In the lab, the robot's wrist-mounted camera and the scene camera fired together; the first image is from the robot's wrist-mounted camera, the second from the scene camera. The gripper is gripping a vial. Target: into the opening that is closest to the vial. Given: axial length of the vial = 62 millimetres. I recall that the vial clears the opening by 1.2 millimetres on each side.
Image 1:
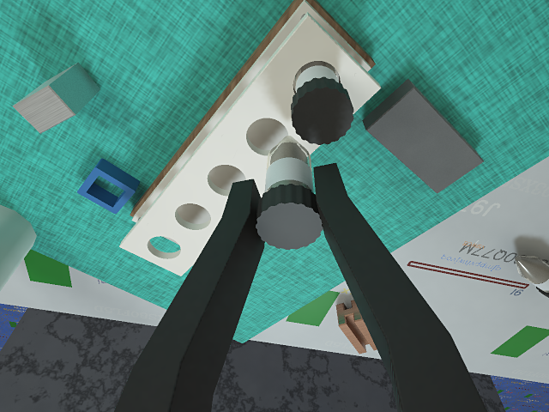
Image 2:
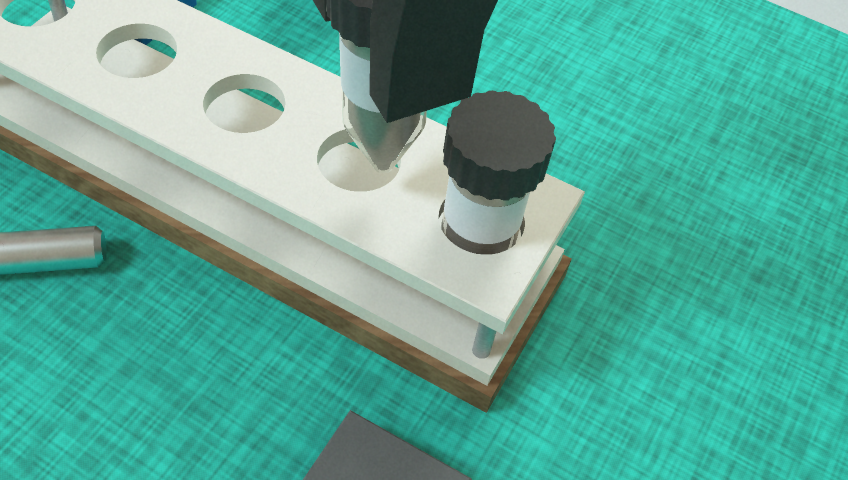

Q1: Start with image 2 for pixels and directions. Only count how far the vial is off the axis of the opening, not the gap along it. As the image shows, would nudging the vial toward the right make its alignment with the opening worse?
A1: Yes

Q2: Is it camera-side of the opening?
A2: Yes.

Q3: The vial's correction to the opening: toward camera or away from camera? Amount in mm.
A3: Away from camera, 10.1 mm.

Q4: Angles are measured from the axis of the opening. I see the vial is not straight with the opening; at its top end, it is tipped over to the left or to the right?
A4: It is tipped to the left.

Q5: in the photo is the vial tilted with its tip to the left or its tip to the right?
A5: right

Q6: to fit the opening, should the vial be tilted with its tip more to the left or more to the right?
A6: left
